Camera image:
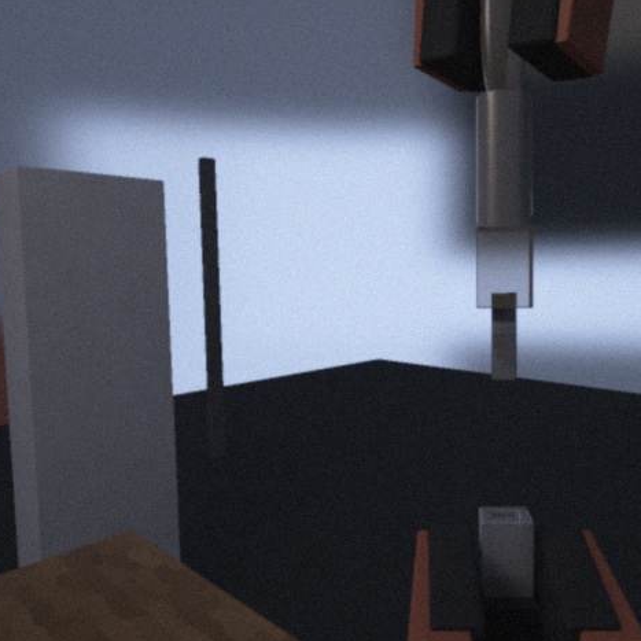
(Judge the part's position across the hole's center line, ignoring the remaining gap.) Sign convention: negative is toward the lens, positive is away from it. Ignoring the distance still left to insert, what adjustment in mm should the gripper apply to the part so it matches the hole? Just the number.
-2
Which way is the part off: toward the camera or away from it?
Away from the camera, 2 mm.
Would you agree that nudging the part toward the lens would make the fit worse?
No
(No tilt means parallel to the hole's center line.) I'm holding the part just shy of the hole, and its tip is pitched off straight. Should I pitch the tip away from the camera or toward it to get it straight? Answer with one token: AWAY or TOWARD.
AWAY
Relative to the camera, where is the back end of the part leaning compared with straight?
Away from the camera
